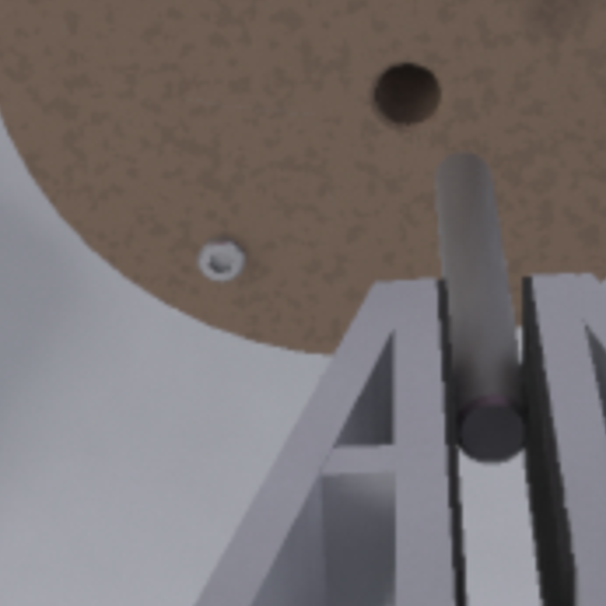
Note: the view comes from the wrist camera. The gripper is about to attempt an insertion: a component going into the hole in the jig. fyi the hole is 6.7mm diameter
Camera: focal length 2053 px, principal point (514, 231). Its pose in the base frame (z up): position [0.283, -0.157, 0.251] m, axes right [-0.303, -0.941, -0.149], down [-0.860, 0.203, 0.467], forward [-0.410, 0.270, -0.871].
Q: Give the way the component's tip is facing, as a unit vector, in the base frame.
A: [-0.06, 0.24, -0.97]

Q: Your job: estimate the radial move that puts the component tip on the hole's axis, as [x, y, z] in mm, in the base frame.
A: [1.9, 4.3, 1.0]

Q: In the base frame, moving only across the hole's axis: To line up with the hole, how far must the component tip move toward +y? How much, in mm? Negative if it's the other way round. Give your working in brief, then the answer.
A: Move to the right ≈ -4.8 mm, along [-0.26, -0.94, -0.21]
Move further from the camera ≈ -0.7 mm, along [-0.96, 0.26, 0.06]
y: -4.8 × -0.94 + -0.7 × 0.26 = 4.3 mm
Final answer: 4.3

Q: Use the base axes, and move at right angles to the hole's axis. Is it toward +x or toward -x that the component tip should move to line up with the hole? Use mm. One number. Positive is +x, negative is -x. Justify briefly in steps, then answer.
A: Move to the right ≈ -4.8 mm, along [-0.26, -0.94, -0.21]
Move further from the camera ≈ -0.7 mm, along [-0.96, 0.26, 0.06]
x: -4.8 × -0.26 + -0.7 × -0.96 = 1.9 mm
Final answer: 1.9

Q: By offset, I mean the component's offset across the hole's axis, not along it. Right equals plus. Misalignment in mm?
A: 4.8 mm

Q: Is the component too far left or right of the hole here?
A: right

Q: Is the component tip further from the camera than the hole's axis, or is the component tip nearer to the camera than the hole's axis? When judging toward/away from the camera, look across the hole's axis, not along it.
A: Further

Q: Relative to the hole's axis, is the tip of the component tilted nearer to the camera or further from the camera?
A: Further

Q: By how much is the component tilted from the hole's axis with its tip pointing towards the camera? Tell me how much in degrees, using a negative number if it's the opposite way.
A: -4

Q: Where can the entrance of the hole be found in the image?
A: (407, 96)

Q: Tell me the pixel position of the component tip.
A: (463, 177)

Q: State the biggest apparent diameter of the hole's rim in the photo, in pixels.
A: 66

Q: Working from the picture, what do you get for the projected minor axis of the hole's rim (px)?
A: 62

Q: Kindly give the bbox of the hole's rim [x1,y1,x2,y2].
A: [374, 65, 441, 127]

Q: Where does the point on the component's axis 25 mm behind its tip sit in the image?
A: (474, 279)

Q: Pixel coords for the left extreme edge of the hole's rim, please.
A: (374, 98)

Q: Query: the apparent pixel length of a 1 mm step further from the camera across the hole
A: 9.4

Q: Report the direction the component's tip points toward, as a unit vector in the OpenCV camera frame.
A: [-0.06, -0.35, 0.93]

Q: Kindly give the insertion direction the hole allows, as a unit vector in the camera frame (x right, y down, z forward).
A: [-0.06, -0.41, 0.91]

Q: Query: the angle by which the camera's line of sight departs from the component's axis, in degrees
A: 19

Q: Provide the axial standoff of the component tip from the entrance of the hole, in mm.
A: 20.1

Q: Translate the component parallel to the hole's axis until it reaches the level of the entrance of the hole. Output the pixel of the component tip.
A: (455, 99)

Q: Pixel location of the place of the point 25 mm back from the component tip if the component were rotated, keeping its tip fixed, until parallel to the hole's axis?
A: (474, 298)

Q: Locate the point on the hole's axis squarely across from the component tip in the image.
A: (410, 173)
